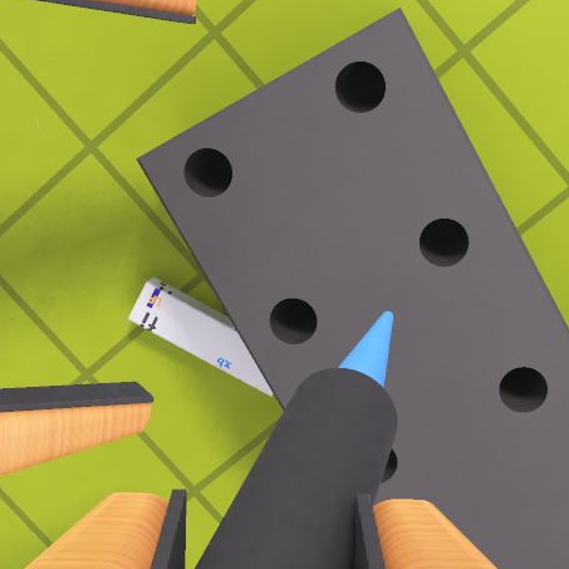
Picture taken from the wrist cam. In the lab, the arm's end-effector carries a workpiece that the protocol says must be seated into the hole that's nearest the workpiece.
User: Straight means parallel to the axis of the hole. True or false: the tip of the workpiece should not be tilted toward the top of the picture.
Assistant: True
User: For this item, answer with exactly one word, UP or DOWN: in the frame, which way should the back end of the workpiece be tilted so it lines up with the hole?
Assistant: UP
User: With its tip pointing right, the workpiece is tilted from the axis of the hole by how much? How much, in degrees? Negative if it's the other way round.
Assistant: 7.1
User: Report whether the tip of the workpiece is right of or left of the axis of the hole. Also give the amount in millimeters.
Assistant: left, 10.7 mm
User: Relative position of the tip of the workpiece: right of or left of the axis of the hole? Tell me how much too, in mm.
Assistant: left, 10.7 mm
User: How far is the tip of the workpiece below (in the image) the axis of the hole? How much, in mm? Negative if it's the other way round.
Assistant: 1.1
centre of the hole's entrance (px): (444, 242)
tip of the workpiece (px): (387, 316)
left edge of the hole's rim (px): (419, 242)
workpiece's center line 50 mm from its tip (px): (324, 459)
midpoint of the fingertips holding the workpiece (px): (270, 533)
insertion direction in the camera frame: [0.08, -0.23, 0.97]
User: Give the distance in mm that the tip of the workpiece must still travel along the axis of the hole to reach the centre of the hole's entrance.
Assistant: Unclear from nearly end-on: about 50 to 75 mm. A look from the side would help.
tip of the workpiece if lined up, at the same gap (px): (452, 311)
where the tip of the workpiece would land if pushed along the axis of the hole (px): (396, 246)
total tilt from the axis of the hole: 9.5°
